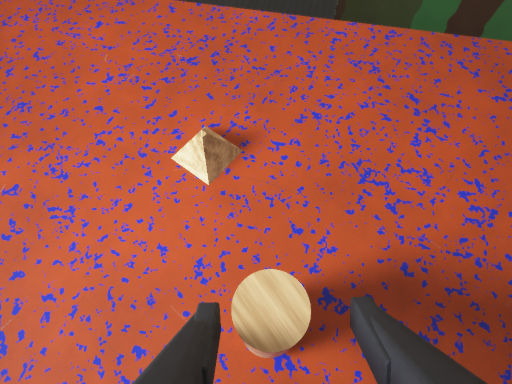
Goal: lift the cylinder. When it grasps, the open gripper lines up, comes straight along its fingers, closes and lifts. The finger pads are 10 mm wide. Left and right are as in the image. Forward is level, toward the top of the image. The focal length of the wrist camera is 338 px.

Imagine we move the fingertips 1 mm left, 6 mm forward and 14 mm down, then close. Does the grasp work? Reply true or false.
true

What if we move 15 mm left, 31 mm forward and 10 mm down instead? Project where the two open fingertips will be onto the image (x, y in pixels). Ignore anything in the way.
[194, 250] and [303, 246]

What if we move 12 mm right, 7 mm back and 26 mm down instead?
[252, 341] and [365, 337]

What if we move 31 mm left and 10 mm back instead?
[138, 346] and [272, 341]

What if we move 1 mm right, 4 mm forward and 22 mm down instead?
[227, 315] and [338, 311]

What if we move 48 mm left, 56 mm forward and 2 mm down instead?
[126, 195] and [233, 191]

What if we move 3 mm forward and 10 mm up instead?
[217, 305] and [354, 299]

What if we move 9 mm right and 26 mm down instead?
[245, 325] and [355, 321]
